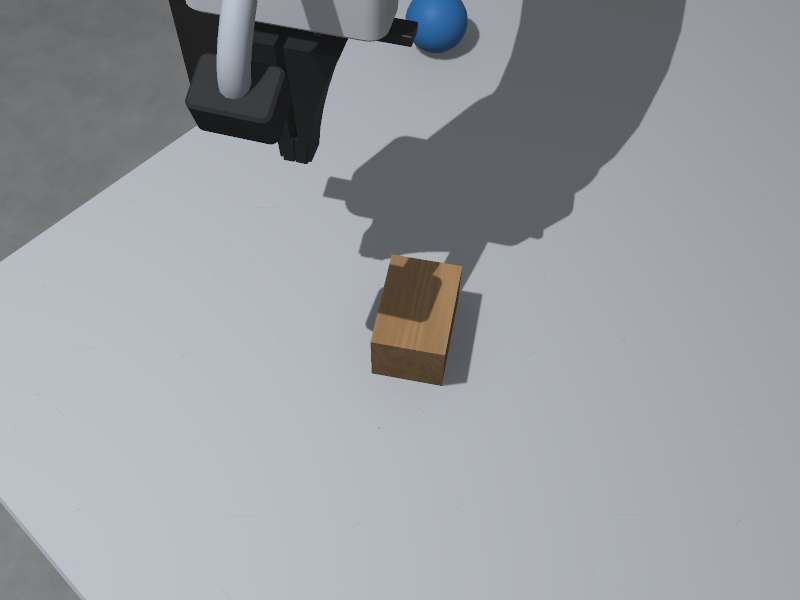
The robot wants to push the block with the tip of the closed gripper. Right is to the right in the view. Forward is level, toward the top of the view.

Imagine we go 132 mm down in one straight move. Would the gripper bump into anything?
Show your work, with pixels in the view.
Path of the gripper's tip: [300, 151] to [316, 278]
Height above the table: 121 mm to -11 mm
After 121 mm, a finger hits the table at [316, 259].
Answer: Yes.
